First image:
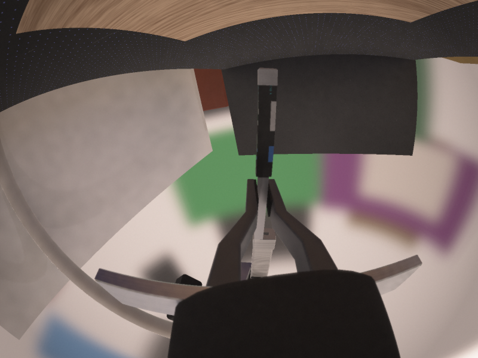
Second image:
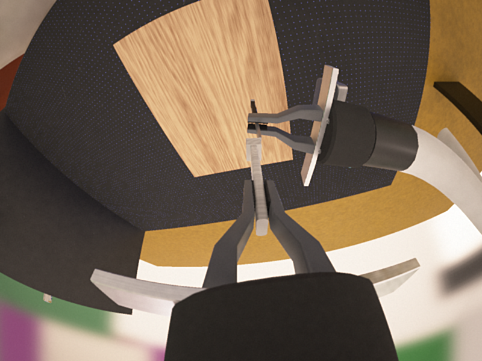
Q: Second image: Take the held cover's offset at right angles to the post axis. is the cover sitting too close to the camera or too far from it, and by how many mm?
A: too far from the camera, 4 mm
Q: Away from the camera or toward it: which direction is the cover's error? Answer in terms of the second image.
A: Away from the camera.
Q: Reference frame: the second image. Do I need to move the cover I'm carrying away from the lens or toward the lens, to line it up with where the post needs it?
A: I need to move it toward the lens.
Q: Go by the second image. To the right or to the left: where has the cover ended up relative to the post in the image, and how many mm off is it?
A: To the left, 6 mm
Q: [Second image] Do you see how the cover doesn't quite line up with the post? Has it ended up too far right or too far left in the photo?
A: It's ended up too far left.
